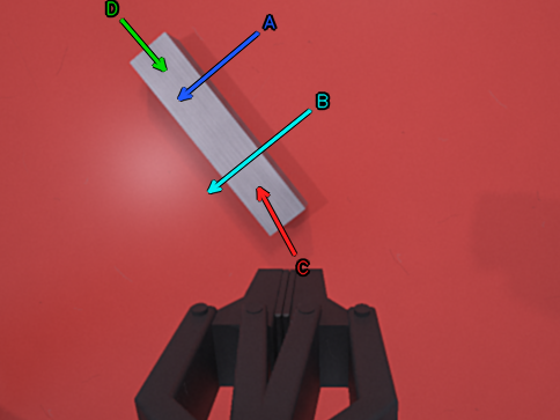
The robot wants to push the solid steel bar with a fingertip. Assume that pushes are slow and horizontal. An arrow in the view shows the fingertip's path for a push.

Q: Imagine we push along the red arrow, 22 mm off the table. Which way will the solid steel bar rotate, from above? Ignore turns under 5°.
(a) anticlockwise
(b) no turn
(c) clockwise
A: b
